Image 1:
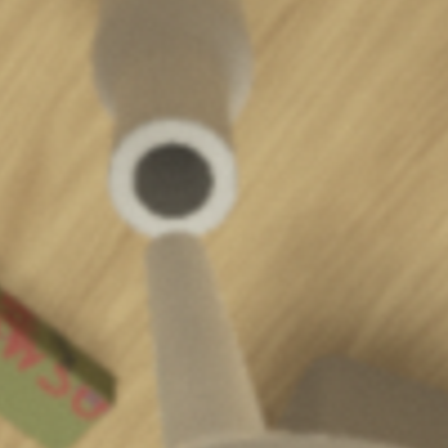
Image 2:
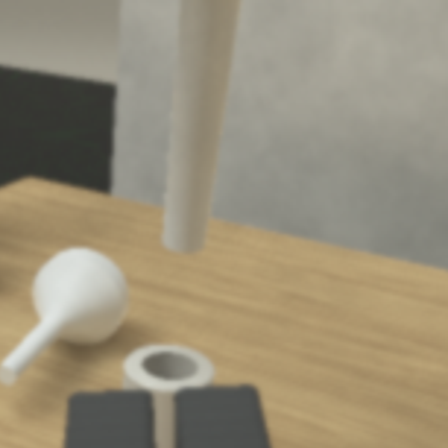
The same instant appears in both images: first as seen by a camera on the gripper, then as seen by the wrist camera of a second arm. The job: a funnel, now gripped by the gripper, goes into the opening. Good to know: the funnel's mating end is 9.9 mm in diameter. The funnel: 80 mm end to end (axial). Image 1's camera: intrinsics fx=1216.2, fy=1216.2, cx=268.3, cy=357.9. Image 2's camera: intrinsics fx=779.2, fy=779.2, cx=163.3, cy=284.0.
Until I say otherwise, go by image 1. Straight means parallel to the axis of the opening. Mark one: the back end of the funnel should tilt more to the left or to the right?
left
